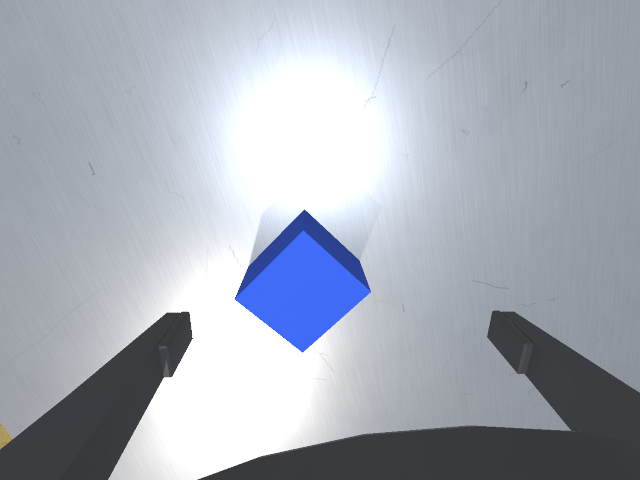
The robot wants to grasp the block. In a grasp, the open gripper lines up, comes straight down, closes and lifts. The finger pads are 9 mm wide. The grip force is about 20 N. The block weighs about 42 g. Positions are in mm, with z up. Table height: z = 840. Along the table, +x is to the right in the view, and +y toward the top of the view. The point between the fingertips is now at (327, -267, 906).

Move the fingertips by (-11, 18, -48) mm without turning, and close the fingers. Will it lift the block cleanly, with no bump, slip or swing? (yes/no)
no
